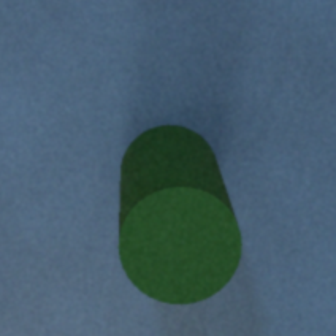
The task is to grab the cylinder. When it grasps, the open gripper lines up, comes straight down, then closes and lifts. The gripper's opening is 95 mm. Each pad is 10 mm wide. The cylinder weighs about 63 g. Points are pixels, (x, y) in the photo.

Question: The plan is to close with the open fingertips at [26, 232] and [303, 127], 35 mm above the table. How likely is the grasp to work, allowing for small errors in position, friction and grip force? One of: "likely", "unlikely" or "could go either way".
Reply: likely
